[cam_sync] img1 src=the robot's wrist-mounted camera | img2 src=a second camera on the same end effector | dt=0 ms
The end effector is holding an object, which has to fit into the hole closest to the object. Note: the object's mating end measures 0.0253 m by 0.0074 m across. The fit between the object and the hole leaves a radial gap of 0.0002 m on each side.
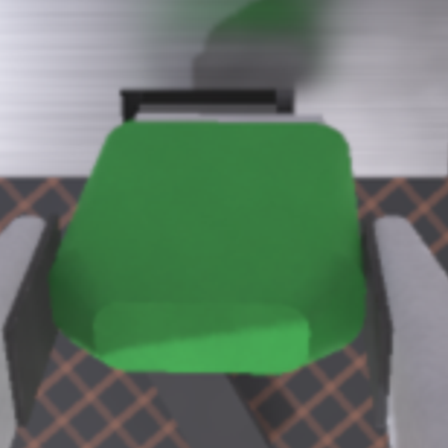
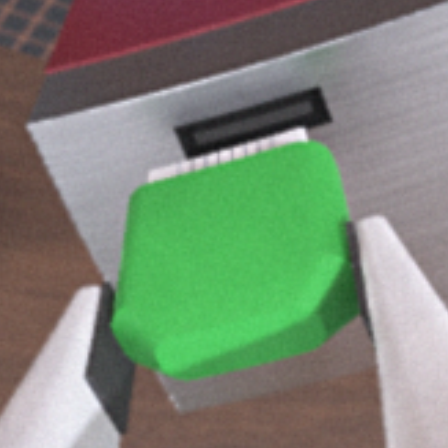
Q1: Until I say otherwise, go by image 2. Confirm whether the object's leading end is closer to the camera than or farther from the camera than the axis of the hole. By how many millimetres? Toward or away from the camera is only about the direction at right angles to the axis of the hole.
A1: farther, 2 mm
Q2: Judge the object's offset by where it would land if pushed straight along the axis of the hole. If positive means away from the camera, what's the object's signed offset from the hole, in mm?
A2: +2 mm
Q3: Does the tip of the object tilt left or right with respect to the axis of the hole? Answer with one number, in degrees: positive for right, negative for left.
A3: -1
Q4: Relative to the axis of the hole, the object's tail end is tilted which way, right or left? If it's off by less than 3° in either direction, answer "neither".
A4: neither
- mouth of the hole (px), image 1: (207, 113)
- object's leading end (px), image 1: (230, 138)
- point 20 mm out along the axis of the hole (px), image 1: (198, 177)
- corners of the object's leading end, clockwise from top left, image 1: (137, 112), (323, 114), (322, 163), (140, 161)
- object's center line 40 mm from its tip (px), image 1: (204, 314)
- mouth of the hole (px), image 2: (253, 125)
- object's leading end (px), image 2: (233, 167)
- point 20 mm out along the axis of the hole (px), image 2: (254, 189)
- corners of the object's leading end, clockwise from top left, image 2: (149, 170), (302, 126), (316, 162), (165, 205)
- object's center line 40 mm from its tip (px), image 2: (239, 326)
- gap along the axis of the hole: 10 mm
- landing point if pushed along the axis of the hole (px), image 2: (233, 136)
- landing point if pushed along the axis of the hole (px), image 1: (233, 107)
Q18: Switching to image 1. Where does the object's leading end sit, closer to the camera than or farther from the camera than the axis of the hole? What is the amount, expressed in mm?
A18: closer, 1 mm
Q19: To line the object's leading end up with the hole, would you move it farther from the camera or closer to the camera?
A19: farther
